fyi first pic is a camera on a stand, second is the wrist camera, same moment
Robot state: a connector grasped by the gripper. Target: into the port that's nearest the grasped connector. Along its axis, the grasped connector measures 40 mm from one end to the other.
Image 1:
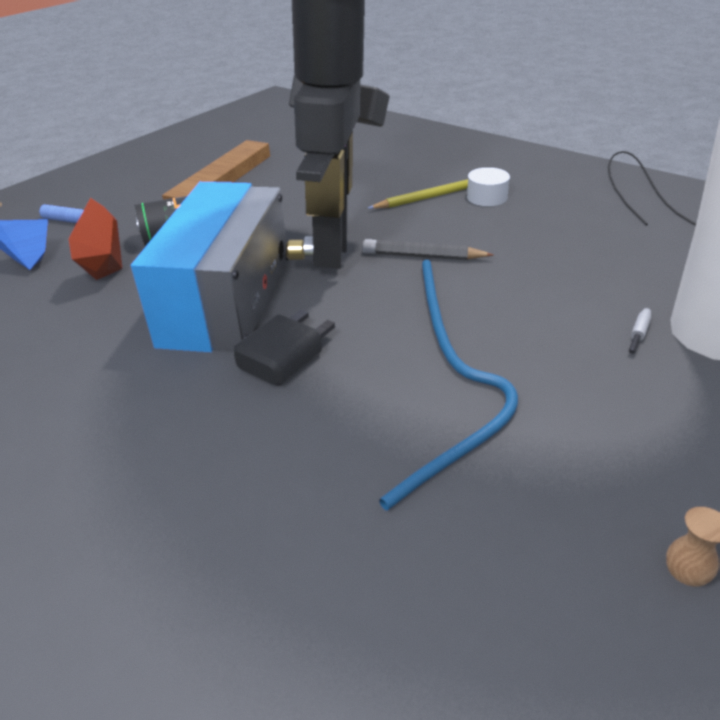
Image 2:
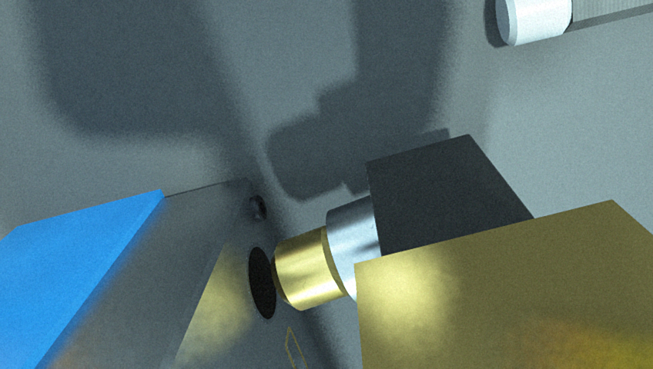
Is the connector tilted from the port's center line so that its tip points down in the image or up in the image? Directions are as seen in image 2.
down
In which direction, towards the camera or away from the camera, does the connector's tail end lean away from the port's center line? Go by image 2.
towards
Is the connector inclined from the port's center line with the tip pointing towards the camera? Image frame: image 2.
no
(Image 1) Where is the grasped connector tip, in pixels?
(286,250)
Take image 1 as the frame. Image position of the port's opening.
(281,250)
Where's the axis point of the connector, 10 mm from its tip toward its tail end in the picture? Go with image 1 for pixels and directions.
(300,249)
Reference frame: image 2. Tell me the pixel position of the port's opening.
(262,282)
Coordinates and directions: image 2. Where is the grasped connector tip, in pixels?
(282,278)
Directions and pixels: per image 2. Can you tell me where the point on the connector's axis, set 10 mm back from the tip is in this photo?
(328,262)
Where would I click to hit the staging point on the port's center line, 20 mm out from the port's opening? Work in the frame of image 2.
(358,262)
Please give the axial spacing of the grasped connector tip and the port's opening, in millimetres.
4.3
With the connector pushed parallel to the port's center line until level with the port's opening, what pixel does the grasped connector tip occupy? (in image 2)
(262,282)
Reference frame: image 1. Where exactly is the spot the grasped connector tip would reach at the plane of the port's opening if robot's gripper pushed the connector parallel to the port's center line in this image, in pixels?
(281,249)
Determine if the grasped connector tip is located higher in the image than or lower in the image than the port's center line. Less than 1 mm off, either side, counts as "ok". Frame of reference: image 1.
ok
